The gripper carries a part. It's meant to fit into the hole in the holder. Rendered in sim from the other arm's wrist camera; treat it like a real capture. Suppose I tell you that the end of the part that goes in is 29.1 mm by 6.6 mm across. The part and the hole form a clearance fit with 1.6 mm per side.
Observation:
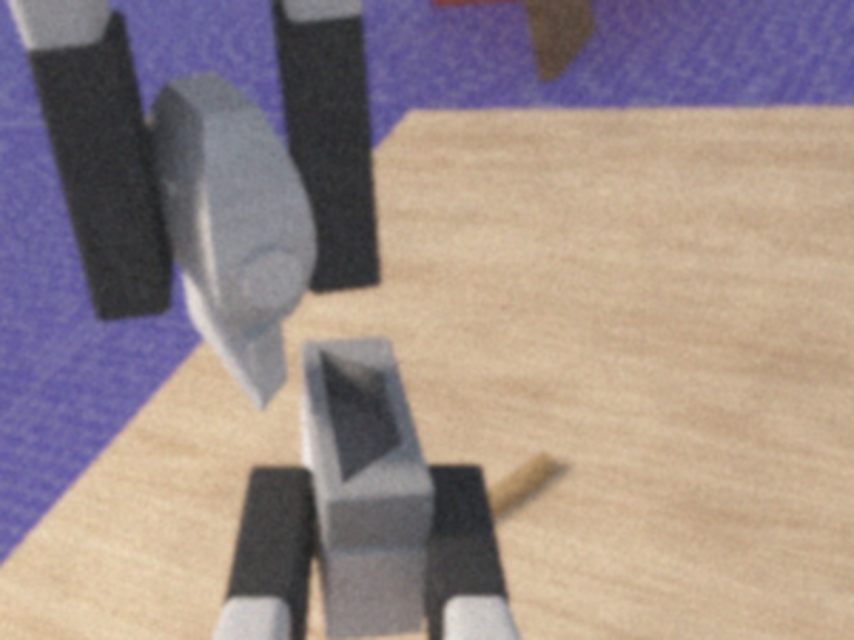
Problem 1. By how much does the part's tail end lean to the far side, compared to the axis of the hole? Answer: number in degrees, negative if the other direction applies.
-1.5

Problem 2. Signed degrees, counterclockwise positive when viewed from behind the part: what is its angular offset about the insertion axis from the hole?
+19.7

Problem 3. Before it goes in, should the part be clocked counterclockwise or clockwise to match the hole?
clockwise

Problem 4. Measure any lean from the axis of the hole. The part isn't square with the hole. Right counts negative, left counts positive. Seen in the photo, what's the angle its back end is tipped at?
2.8°

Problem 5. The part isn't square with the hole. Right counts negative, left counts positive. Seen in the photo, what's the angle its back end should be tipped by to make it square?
-2.8°

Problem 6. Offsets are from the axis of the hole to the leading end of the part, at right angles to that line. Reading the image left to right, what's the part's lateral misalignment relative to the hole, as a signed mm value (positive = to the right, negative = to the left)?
-17.4 mm

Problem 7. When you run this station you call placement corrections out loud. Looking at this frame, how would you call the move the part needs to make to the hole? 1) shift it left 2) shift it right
2

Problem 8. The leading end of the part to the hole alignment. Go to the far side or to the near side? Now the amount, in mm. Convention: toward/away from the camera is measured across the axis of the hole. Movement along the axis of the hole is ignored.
near side, 2.3 mm

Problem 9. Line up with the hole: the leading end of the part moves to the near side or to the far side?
near side

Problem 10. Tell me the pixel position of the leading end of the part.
[244, 359]

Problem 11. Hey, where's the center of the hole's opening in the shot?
[360, 408]

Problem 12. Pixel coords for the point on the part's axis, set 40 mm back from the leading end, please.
[209, 93]

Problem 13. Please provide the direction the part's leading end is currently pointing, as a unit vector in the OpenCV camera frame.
[0.02, 0.77, 0.64]

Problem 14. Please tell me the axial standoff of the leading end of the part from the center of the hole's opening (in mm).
7.8 mm

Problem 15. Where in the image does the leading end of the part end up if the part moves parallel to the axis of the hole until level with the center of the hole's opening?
[247, 402]
